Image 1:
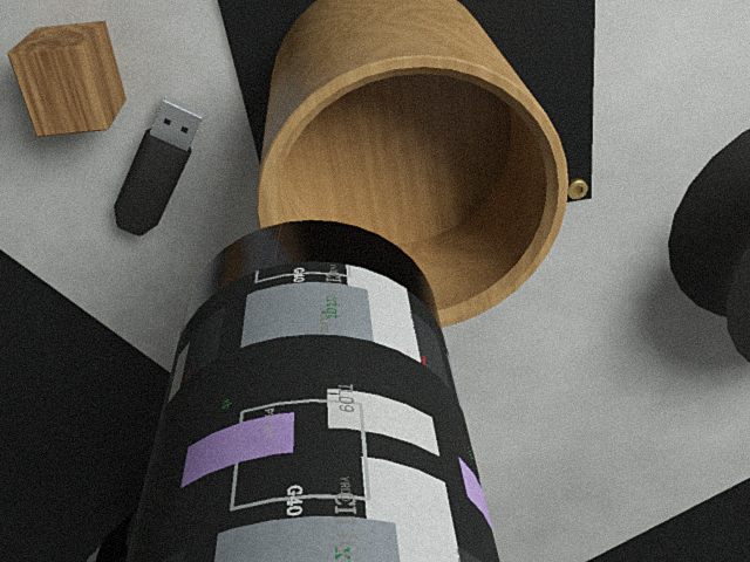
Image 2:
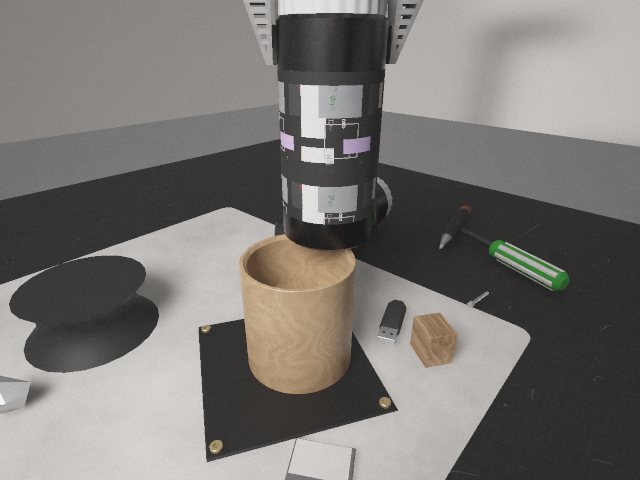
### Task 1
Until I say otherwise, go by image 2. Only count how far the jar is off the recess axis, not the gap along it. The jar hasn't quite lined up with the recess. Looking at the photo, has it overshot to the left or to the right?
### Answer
It has overshot to the right.
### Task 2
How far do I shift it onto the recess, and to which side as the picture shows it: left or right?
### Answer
18.8 mm to the left
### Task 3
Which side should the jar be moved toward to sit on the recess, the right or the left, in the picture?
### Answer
left
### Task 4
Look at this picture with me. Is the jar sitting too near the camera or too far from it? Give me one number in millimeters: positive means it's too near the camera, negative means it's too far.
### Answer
-30.2 mm
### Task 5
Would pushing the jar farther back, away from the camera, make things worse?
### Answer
Yes
